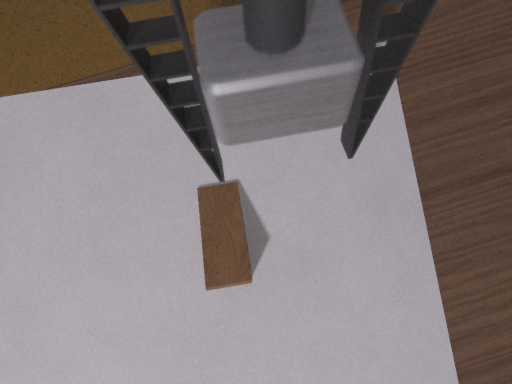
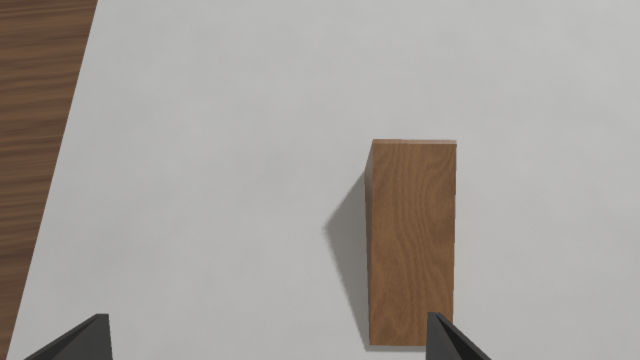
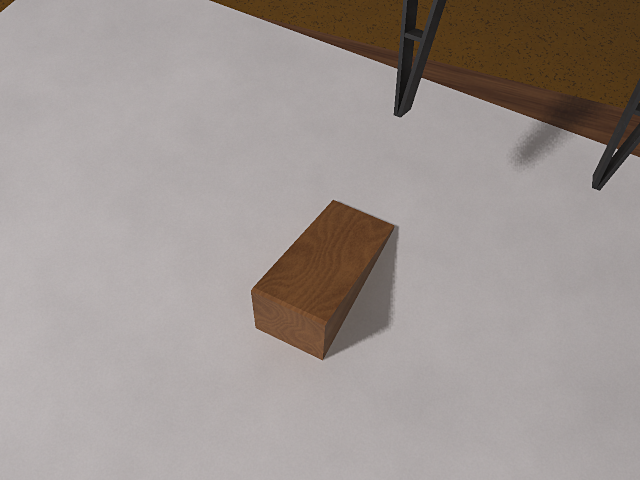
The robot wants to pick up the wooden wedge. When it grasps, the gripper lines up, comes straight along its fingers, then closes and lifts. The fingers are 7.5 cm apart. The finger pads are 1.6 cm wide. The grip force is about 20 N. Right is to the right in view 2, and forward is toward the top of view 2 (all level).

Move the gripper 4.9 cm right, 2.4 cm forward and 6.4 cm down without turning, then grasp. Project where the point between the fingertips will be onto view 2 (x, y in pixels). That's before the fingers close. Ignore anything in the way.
(412, 276)

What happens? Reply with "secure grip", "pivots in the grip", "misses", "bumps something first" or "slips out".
misses
